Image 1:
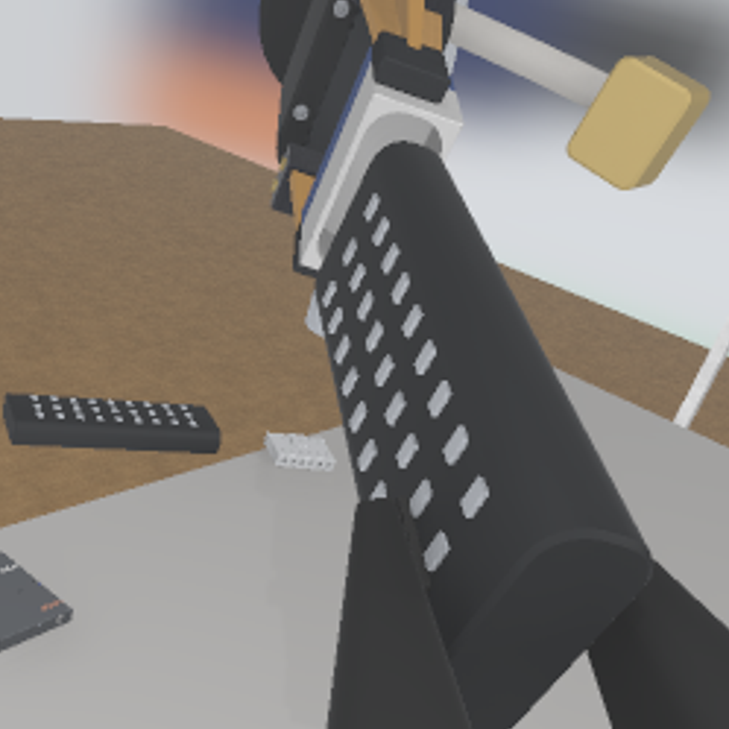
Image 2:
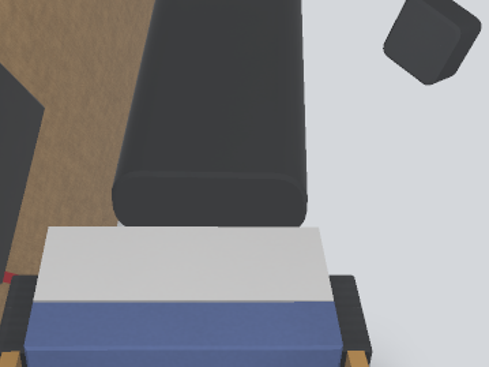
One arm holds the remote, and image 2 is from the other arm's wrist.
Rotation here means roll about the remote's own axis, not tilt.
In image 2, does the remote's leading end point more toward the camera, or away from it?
toward
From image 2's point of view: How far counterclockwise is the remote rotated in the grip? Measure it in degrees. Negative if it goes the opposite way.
19
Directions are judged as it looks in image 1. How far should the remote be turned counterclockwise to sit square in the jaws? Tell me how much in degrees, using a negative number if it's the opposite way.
19
